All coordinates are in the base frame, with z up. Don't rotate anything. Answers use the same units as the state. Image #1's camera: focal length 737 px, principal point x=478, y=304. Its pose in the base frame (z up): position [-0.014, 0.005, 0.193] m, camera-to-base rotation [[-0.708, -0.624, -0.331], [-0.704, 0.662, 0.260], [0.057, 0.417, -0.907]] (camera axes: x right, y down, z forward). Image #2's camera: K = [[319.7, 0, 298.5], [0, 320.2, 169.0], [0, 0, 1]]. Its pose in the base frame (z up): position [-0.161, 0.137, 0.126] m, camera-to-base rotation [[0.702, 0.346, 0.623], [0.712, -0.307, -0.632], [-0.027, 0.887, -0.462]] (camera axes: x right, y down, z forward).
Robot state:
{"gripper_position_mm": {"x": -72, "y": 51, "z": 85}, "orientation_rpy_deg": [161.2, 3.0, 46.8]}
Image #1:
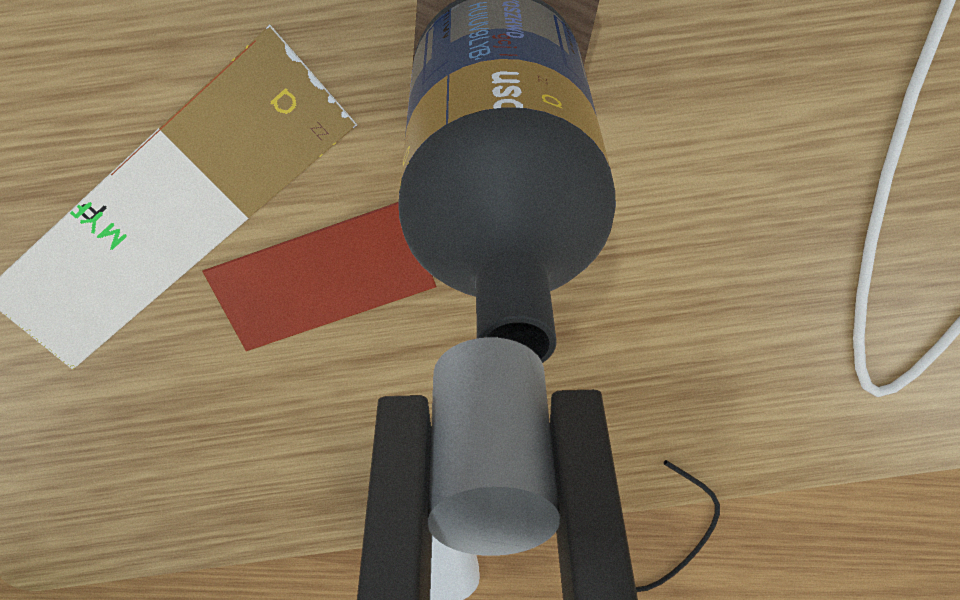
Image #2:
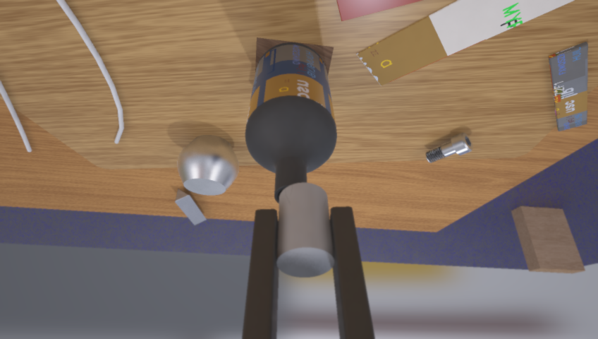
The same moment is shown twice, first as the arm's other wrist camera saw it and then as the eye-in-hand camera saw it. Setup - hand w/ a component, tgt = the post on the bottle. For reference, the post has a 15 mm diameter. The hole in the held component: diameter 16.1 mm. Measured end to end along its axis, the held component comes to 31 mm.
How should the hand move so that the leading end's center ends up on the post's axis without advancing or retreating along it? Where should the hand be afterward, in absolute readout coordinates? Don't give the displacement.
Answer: {"x": -73, "y": 45, "z": 86}

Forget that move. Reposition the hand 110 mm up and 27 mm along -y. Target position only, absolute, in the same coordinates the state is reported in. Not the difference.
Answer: {"x": -72, "y": 24, "z": 195}
